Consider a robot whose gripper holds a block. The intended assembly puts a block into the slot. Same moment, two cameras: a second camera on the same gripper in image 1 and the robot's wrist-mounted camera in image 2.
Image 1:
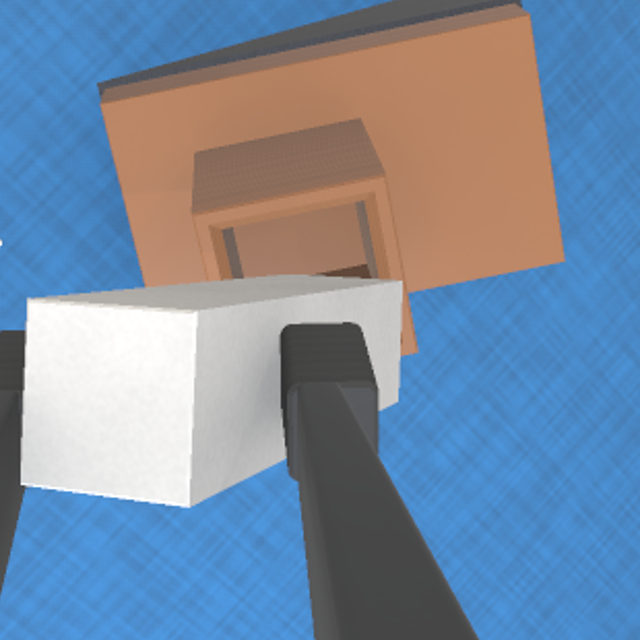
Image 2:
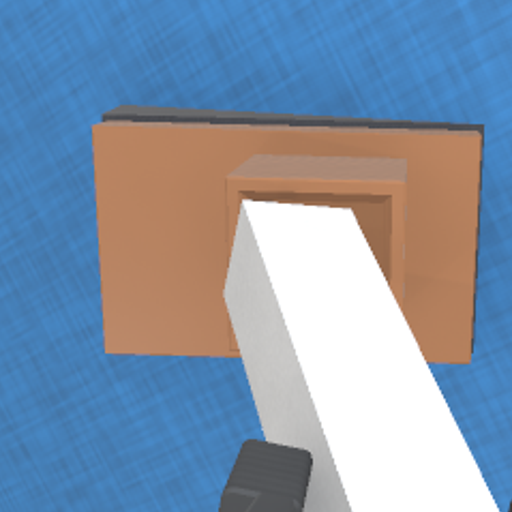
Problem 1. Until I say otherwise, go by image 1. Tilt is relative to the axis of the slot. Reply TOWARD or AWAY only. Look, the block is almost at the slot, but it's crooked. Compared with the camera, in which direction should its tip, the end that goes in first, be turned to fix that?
TOWARD

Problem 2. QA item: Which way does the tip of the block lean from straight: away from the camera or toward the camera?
The tip leans 23.5° away from the camera.

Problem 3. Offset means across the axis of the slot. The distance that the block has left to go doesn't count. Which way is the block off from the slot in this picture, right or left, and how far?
Right, 4.0 mm

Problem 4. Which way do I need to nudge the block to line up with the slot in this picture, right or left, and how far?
Left, 4.0 mm

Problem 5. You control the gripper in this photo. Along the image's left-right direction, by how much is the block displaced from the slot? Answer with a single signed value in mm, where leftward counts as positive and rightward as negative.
-4.0 mm

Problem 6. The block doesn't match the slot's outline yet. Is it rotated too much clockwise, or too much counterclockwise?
It's rotated too much clockwise.

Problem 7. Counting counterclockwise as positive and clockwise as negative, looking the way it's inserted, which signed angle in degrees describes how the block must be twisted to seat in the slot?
10.8°

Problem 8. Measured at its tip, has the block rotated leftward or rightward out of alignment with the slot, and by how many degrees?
Rightward, 17.9°

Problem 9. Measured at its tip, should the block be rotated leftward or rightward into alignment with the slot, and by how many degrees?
Leftward, 17.9°

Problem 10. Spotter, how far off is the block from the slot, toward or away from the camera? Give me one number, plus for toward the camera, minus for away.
-5.4 mm
